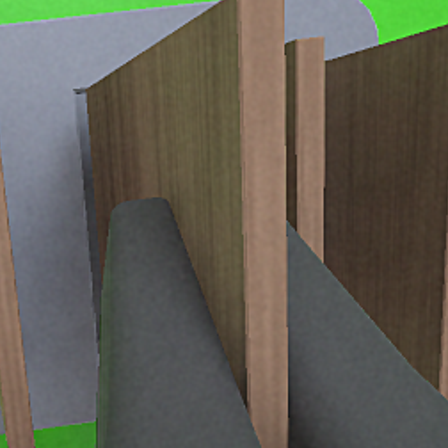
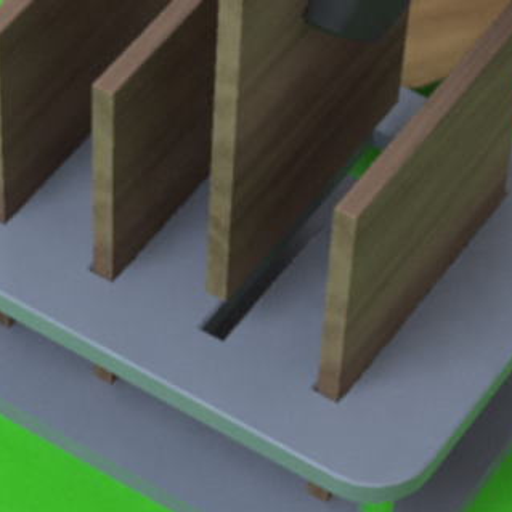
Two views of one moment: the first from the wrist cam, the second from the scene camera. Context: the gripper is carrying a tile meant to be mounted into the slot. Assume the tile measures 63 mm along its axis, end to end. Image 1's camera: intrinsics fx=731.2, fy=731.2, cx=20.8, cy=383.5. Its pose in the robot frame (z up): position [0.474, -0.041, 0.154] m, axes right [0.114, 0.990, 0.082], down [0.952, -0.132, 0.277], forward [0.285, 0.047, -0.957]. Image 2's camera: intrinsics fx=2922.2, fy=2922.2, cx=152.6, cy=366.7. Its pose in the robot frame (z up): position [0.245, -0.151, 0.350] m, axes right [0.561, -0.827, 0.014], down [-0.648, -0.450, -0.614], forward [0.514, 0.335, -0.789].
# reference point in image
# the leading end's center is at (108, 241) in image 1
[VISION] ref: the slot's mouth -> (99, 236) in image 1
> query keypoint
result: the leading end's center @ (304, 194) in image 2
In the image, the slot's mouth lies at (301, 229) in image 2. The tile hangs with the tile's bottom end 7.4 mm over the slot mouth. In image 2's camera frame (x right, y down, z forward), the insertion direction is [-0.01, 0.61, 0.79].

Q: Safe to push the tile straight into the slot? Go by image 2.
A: Yes. It's lined up and straight, so push it straight in.
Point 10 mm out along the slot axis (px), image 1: (111, 242)
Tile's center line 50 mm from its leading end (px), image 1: (211, 290)
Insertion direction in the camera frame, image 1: [-0.08, -0.28, 0.96]
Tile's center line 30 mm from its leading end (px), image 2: (317, 47)
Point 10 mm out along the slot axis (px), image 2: (304, 183)
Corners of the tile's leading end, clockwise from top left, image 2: (378, 93), (398, 102), (225, 303), (205, 292)
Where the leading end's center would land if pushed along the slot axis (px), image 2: (301, 228)
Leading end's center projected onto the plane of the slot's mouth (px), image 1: (99, 238)
